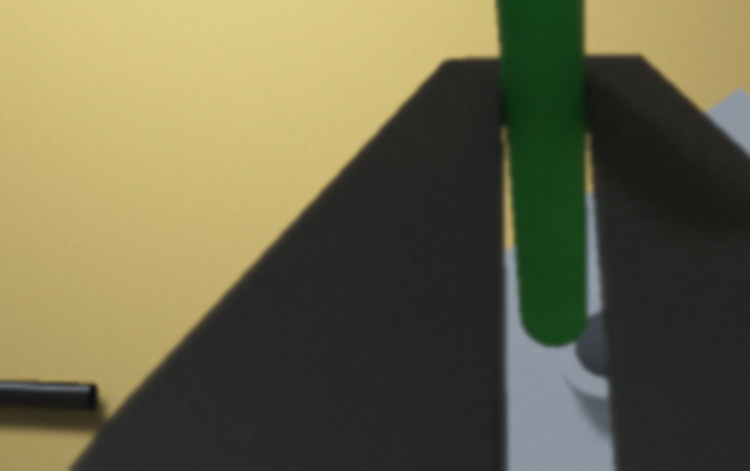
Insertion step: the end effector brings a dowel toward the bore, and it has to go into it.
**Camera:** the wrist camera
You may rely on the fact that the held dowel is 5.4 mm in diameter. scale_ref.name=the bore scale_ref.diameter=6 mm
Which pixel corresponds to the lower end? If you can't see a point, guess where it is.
(554,316)
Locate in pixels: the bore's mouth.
(610,343)
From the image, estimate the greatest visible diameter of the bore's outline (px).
73 px
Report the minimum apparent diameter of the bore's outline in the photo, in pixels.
68 px
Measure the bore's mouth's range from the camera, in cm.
17.7 cm
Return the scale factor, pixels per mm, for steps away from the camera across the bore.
11.4
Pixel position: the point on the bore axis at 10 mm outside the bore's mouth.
(585,287)
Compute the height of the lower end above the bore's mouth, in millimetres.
10 mm
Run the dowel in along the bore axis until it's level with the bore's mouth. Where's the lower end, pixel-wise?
(580,372)
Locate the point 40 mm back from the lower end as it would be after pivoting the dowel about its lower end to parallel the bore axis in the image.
(421,38)
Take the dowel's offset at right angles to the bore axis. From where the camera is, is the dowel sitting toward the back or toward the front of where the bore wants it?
front
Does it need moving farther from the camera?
Yes.
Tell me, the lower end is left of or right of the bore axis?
left
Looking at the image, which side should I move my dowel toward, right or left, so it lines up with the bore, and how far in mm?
Right, 3 mm
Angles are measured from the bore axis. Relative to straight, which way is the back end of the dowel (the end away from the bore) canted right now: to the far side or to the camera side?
Camera side
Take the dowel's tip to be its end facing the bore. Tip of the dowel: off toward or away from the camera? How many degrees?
Away, 8°
